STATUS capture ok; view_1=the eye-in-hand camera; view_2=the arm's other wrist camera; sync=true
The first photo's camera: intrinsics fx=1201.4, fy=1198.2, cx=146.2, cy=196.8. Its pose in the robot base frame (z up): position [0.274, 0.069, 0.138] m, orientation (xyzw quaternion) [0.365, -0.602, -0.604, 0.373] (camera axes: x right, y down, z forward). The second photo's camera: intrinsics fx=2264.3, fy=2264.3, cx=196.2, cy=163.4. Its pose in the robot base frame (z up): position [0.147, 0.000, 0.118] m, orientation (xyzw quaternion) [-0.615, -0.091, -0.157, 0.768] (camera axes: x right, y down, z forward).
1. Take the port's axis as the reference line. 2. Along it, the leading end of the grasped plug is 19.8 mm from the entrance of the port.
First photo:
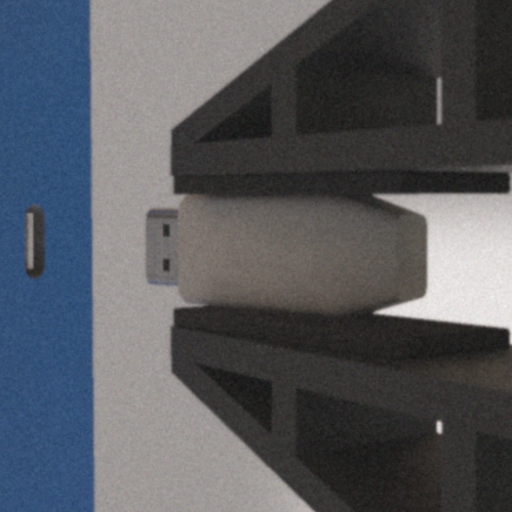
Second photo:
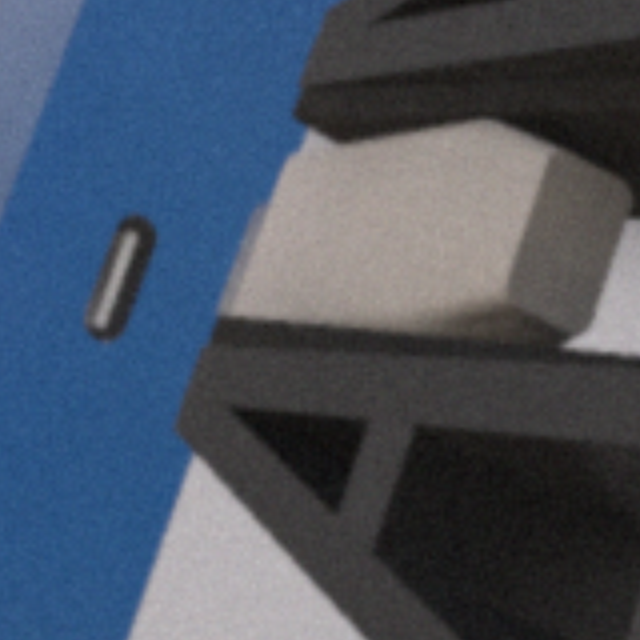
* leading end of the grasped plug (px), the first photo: (152, 246)
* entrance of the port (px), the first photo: (34, 241)
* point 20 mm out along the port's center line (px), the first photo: (153, 246)
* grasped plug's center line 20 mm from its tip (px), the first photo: (300, 252)
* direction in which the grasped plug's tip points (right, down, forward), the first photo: [-0.70, 0.00, 0.71]
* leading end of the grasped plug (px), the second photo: (252, 267)
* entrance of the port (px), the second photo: (121, 278)
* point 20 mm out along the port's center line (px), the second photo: (254, 267)
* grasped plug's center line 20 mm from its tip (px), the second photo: (428, 253)
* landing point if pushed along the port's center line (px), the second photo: (120, 277)
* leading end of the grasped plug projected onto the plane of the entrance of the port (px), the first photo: (35, 241)

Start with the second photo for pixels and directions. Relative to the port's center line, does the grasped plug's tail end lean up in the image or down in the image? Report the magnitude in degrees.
0.0°

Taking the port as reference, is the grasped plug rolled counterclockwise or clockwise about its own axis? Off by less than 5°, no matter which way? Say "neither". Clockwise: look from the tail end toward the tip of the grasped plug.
neither

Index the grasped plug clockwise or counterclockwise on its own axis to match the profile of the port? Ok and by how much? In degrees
0.7° counterclockwise
